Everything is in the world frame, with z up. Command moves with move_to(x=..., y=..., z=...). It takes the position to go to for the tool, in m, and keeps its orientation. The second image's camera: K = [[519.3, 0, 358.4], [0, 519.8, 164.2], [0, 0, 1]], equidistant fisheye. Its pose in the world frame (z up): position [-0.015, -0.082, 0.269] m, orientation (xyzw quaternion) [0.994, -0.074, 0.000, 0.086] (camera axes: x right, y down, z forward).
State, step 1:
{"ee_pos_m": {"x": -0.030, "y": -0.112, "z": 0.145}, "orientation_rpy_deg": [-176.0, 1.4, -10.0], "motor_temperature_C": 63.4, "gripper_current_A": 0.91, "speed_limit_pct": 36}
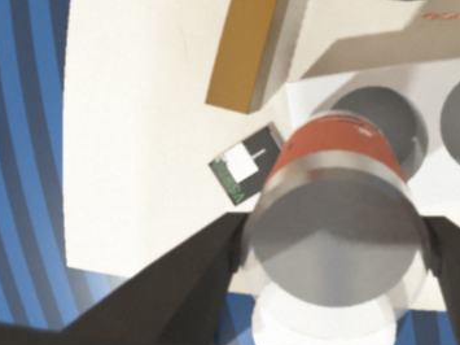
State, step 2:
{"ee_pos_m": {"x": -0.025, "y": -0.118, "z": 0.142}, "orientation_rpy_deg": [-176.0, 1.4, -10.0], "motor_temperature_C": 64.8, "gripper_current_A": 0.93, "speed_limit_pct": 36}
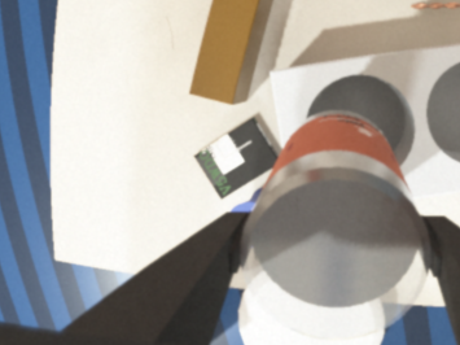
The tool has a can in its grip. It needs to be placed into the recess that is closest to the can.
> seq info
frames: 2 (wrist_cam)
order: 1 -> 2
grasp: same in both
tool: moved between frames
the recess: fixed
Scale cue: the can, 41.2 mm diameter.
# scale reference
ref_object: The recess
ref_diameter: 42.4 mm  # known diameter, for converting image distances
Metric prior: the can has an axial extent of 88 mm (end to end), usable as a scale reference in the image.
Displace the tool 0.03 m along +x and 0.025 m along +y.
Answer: move_to(x=0.005, y=-0.093, z=0.142)
